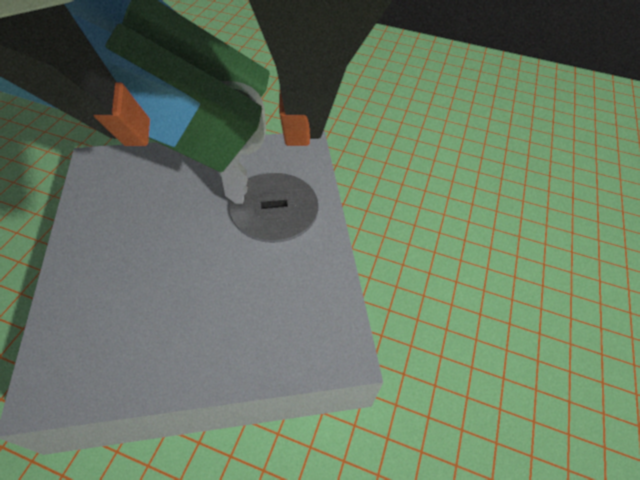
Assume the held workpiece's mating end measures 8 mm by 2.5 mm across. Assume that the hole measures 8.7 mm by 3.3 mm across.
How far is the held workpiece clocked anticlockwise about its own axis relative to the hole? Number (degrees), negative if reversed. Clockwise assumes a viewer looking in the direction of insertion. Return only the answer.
-12

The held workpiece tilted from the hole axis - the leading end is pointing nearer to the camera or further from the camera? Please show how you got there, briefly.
Leading end at [239, 200]
10 mm back along its center line: [235, 176]
If it were straight, that would be at [235, 178]
The difference has a component of 2.3 px further from the camera
At about 2.37 px/mm, that's 2.3 / 2.37 = 1.0 mm
Its upper end leans asin(1.0 / 10) = 6° that way, so its leading end points nearer to the camera
=> Nearer

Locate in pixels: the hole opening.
[274, 204]

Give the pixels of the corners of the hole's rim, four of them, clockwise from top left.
[260, 201], [287, 199], [288, 206], [261, 209]

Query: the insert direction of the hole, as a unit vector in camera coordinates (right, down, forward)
[-0.04, 0.59, 0.81]

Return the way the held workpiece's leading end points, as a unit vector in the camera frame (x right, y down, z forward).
[-0.02, 0.66, 0.75]

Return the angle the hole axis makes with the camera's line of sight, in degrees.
41

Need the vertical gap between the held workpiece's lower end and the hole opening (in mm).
1.4

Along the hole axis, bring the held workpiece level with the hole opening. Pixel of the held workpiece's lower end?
[240, 203]
